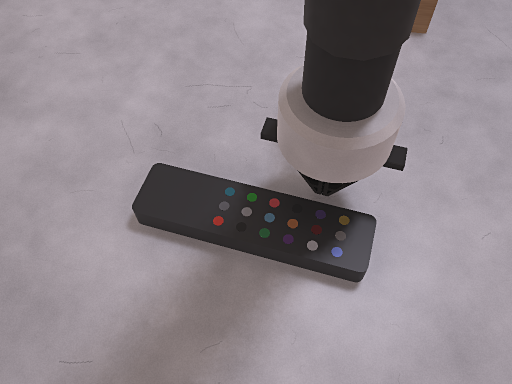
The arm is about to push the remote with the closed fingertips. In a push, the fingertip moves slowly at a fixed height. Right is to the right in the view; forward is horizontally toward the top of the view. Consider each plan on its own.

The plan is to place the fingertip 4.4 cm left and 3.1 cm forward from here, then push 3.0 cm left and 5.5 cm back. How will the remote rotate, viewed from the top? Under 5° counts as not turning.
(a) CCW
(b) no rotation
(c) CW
a

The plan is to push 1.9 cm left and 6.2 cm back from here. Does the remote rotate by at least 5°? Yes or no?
Yes

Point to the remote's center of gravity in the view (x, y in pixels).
(252, 219)

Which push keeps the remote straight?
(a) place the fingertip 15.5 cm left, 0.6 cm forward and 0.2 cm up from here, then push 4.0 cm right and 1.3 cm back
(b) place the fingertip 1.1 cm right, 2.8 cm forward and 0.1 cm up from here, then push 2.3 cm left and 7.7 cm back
(a)

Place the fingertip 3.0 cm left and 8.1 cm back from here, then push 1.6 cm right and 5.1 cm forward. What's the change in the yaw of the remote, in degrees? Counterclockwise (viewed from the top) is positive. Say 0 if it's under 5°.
24

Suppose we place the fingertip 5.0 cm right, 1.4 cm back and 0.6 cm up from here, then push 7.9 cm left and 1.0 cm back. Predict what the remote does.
It slides, and turns clockwise by about 10° (seen from above).

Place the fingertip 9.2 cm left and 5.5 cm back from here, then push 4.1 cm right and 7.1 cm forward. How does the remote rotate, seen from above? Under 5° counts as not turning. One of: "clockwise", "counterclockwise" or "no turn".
clockwise

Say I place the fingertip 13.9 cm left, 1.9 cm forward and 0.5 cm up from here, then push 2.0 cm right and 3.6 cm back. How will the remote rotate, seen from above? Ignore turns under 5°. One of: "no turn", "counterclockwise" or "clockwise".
counterclockwise

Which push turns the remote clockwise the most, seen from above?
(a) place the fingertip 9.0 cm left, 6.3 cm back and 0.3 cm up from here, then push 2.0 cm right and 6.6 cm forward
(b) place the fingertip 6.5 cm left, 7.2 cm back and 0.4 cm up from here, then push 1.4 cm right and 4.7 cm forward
(a)

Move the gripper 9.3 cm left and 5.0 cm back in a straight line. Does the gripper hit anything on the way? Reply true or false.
true
